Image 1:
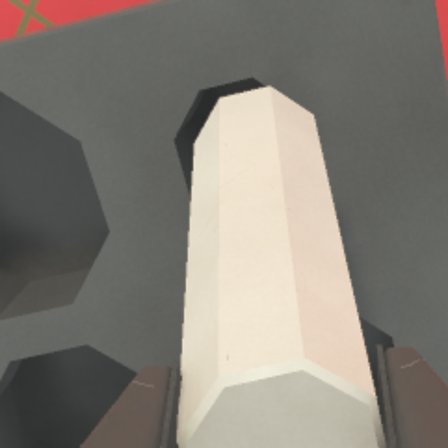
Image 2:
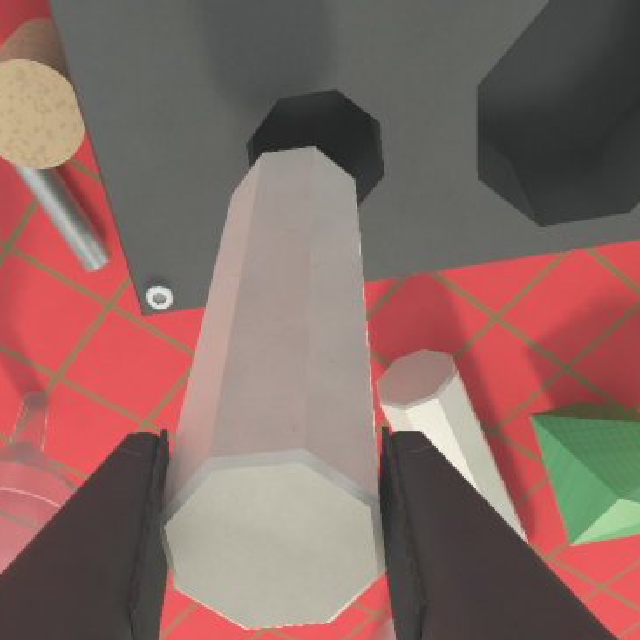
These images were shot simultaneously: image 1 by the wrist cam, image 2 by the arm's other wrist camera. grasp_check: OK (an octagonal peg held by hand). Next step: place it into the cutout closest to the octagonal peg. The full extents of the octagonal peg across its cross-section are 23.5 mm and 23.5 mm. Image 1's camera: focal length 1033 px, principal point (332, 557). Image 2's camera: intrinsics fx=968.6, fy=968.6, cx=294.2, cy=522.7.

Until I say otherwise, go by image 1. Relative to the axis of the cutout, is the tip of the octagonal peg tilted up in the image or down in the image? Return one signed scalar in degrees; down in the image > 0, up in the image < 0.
-9

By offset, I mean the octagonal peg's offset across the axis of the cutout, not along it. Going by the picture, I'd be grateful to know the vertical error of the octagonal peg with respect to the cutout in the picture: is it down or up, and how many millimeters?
Up, 2.7 mm
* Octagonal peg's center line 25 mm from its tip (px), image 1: (263, 200)
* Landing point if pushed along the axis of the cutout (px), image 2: (292, 172)
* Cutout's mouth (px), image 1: (243, 152)

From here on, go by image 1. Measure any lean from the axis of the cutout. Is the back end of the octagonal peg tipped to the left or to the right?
right

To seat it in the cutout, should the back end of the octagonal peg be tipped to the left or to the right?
left
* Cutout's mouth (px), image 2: (316, 160)
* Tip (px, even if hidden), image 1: (259, 152)
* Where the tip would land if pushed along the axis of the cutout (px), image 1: (265, 138)
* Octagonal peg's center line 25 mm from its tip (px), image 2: (293, 260)
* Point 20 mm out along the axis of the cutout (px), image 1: (234, 171)
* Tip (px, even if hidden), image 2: (296, 210)
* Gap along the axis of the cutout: 16.1 mm
